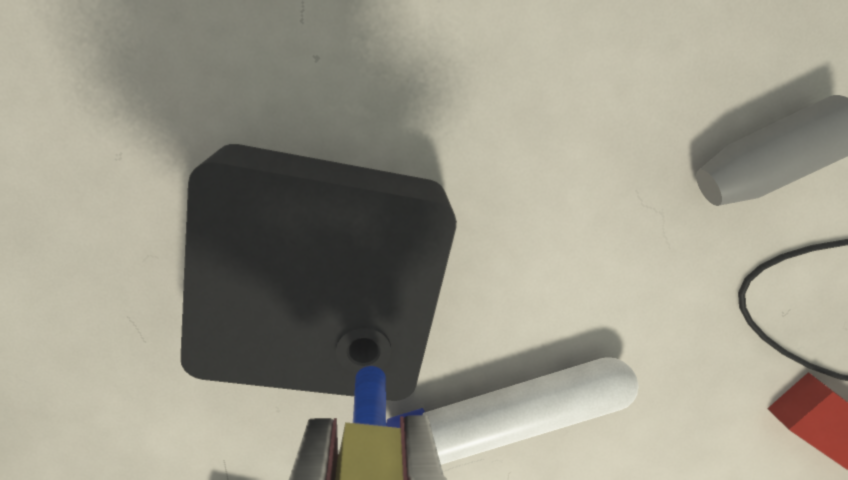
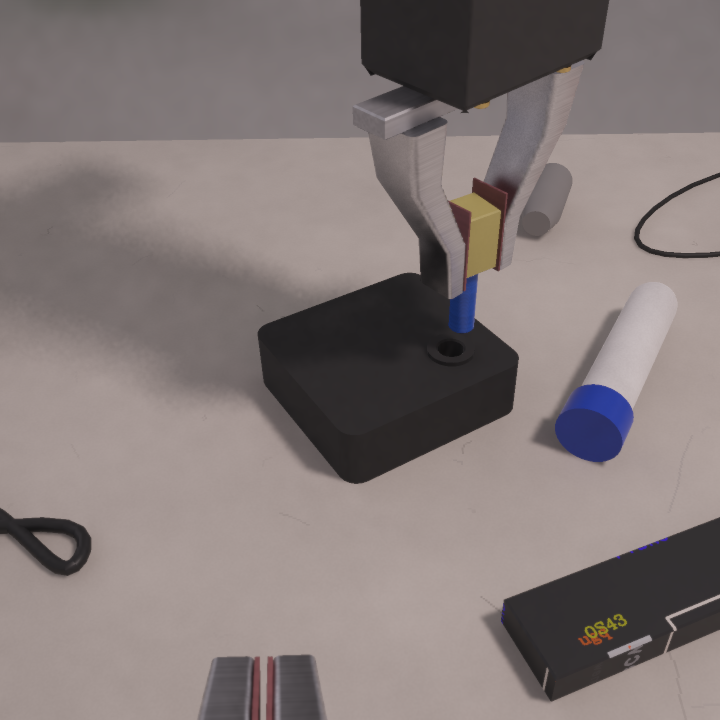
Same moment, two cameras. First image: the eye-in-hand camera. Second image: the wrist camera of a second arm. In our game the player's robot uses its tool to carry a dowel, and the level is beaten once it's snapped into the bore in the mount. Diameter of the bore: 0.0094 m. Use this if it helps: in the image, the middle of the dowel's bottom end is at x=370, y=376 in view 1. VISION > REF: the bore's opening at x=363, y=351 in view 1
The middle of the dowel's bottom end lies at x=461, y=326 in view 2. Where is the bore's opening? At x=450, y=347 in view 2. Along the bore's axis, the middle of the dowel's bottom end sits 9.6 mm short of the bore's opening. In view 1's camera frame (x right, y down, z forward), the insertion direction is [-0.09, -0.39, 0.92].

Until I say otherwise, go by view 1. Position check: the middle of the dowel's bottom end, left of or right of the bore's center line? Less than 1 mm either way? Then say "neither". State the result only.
right
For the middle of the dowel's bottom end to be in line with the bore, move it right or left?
left
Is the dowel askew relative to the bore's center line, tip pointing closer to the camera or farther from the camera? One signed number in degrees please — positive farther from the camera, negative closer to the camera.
-1
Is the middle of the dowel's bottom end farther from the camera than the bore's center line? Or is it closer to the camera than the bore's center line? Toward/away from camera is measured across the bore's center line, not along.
farther
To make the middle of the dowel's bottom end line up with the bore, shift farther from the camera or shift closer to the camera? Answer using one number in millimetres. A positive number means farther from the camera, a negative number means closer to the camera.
-2
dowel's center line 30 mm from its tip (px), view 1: x=368, y=456
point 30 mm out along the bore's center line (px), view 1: x=361, y=419
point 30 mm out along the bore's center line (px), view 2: x=454, y=278
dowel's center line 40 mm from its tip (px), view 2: x=468, y=229
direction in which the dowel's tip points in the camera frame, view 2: [0.02, 0.76, 0.65]
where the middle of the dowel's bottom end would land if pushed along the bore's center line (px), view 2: x=459, y=347
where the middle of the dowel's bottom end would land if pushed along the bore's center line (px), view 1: x=370, y=357
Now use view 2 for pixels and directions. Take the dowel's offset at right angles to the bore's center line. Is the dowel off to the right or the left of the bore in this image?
The right
